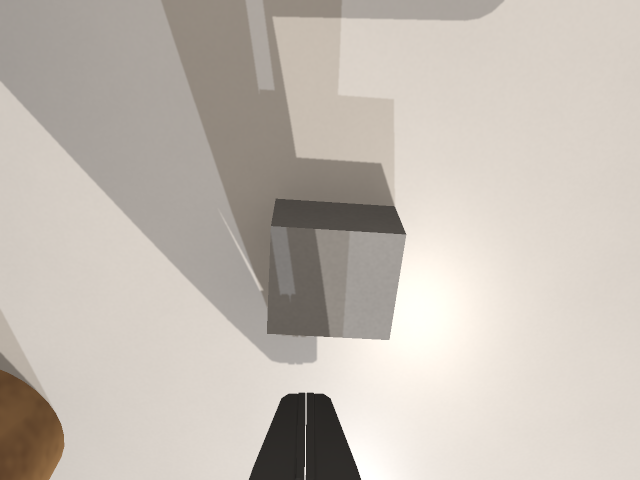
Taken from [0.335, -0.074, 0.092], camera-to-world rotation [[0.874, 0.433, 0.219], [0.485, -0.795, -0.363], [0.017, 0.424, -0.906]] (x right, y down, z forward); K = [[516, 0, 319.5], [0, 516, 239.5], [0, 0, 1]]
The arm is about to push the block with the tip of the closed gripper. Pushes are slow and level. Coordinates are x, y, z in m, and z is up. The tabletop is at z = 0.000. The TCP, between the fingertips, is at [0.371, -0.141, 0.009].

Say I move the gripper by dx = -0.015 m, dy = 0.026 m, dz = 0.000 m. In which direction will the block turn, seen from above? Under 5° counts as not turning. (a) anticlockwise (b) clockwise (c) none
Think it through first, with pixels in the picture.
The push goes from [306, 402] to [299, 277].
In the picture, it goes mostly up.
The center of mass is at [332, 268]. Projected to the push's height, it's at [332, 274].
The push's line passes left of the center of mass.
Pushing up, left of the center of mass, turns it clockwise.
Answer: b

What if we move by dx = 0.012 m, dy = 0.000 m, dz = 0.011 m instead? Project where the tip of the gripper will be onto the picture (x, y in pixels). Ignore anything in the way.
[360, 466]

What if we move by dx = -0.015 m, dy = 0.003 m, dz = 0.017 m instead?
[236, 426]

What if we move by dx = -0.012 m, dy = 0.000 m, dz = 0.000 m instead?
[256, 381]

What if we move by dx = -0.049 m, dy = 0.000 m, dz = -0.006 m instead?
[87, 290]

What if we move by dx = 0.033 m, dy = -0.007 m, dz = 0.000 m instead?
[419, 476]
